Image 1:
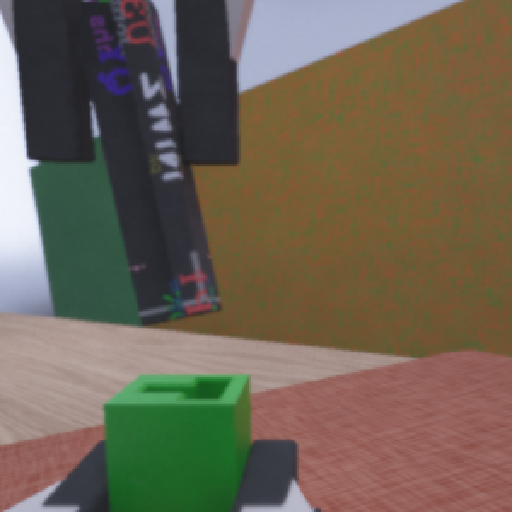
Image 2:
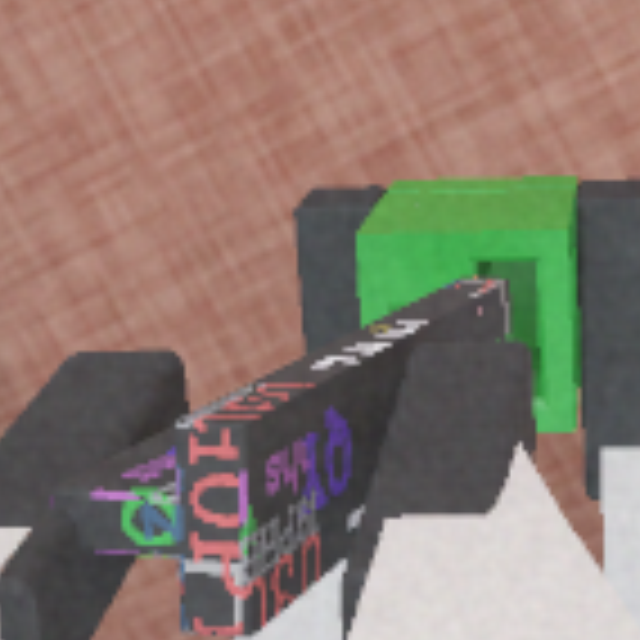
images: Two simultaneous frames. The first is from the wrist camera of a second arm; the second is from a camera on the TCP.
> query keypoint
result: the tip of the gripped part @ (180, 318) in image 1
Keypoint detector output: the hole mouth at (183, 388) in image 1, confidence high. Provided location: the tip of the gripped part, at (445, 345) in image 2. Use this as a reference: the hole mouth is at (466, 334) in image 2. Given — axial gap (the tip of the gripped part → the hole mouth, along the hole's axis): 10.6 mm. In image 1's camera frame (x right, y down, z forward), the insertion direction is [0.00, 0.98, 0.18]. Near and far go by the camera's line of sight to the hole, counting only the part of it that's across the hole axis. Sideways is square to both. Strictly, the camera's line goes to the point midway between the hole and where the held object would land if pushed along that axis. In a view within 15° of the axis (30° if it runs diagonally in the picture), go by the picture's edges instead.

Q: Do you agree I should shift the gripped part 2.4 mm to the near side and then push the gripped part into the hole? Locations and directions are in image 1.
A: Not yet. Swing the gripped part's back end 9.8° right and 9.0° to the near side, pivoting on its tip. Then make that move, and guide it straight in.

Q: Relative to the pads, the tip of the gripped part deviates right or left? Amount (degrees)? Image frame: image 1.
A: 12.6° right
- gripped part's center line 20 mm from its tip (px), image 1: (152, 192)
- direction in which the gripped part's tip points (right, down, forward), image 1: [0.20, 0.98, 0.07]
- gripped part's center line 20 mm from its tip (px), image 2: (354, 400)
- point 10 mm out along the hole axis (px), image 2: (453, 369)
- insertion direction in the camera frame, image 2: [0.03, -0.18, 0.98]
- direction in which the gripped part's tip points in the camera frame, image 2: [0.24, -0.07, 0.97]
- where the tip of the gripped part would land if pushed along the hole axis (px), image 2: (459, 308)
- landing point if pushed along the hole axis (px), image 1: (183, 384)
